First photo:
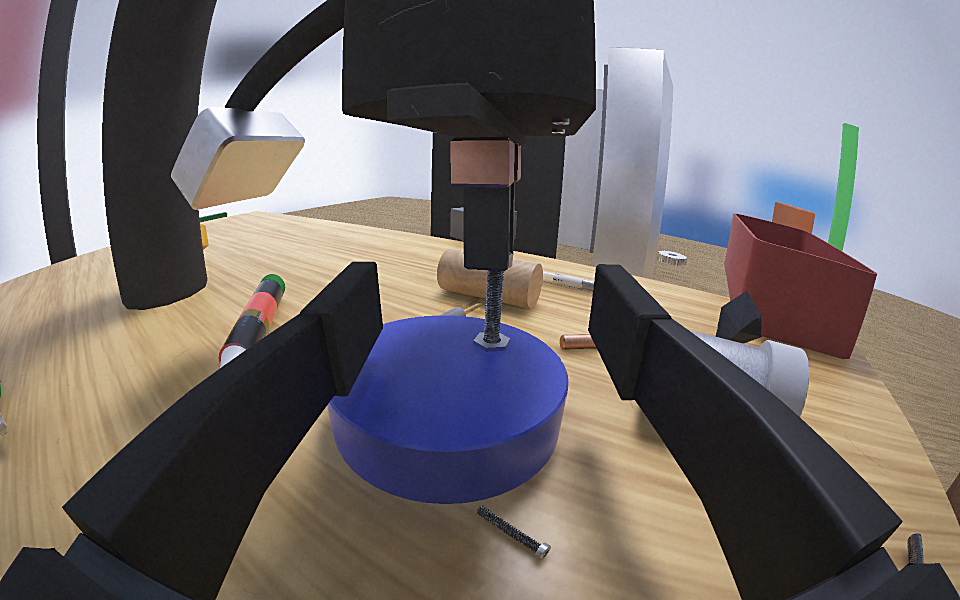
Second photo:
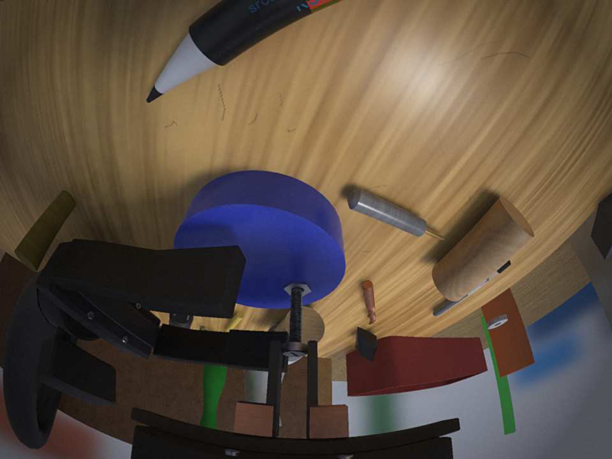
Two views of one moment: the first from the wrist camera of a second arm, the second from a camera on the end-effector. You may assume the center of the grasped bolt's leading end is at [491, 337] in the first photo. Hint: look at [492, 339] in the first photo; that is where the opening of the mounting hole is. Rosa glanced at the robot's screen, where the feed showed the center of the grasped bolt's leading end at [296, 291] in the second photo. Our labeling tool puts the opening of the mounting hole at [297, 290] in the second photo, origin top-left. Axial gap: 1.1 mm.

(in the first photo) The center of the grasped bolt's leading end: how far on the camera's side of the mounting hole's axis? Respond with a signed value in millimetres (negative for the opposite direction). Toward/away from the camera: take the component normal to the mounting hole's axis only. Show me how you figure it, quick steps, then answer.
The first photo: tip at [491, 337], mounting hole at [492, 339]
The second photo: tip at [296, 291], mounting hole at [297, 290]
Let g be the gap along the axis, d the offset away from the first photo's camera, and s the offset to the right in the first photo
s ≈ -0.2 mm
In the first photo it looks 0.8 mm out along the axis: 0.89 g + 0.46 d = 0.8
In the second photo it looks -0.4 mm across the axis (right is positive): 0.99 d + 0.17 s = -0.4
Solving: g = 1.1 mm, d = -0.4 mm
Final answer: 0.4
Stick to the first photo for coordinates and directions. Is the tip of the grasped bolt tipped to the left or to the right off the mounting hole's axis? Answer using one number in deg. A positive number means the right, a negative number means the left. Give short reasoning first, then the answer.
Tip at [491, 337]
20 mm back along its center line: [494, 286]
If it were straight, that would be at [494, 287]
The difference has a component of 0.0 px to the right
At about 2.82 px/mm, that's 0.0 / 2.82 = 0.0 mm
Its rear end leans asin(0.0 / 20) = 0° that way
Final answer: 0
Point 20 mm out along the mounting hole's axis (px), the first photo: [495, 289]
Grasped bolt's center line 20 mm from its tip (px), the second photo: [295, 328]
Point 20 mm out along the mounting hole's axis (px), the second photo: [296, 326]
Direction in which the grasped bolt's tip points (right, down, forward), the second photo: [0.02, -0.73, 0.69]
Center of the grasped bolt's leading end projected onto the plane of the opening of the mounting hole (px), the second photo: [297, 289]
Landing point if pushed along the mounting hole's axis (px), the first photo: [491, 339]
